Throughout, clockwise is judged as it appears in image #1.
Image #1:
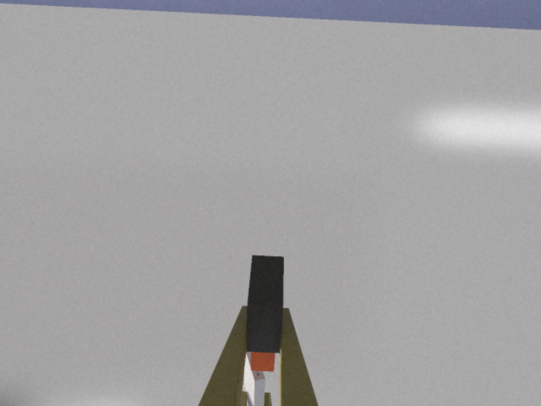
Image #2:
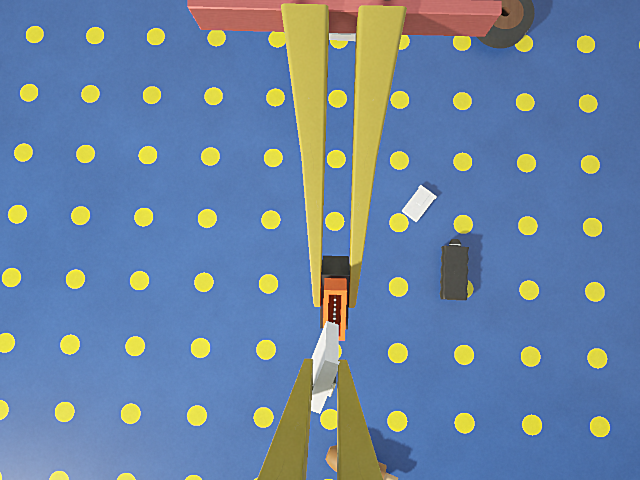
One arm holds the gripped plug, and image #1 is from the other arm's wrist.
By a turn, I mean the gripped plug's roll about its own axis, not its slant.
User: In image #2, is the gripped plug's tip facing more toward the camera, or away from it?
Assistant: away

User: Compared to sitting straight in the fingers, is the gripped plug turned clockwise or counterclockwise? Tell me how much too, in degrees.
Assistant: counterclockwise, 18°

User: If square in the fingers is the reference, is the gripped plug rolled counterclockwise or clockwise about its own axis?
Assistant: counterclockwise
